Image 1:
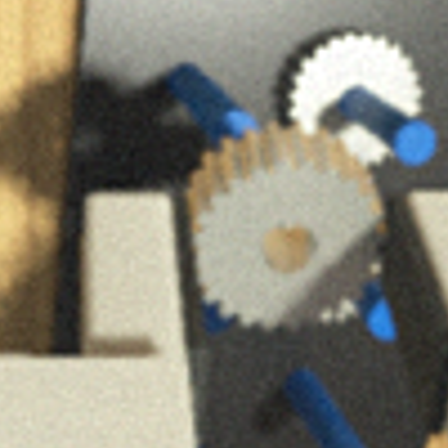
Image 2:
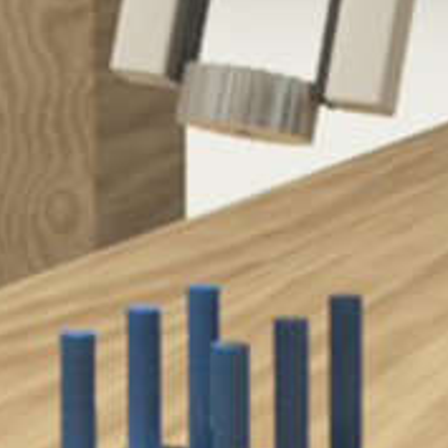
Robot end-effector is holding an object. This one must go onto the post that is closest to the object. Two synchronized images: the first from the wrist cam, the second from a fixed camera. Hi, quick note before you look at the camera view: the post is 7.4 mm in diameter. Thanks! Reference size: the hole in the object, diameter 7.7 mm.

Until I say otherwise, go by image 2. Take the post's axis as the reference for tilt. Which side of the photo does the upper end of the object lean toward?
The right.

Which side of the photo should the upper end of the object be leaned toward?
The left.

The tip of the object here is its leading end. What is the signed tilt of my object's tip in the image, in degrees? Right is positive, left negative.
-10°

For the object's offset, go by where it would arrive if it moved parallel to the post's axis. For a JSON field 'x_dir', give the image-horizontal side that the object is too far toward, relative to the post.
right

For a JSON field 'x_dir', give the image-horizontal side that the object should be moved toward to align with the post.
left

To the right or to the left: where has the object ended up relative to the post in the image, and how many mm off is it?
To the right, 3 mm

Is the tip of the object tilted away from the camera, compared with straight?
No

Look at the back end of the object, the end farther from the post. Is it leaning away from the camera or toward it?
Away

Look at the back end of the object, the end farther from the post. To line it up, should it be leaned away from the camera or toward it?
Toward it
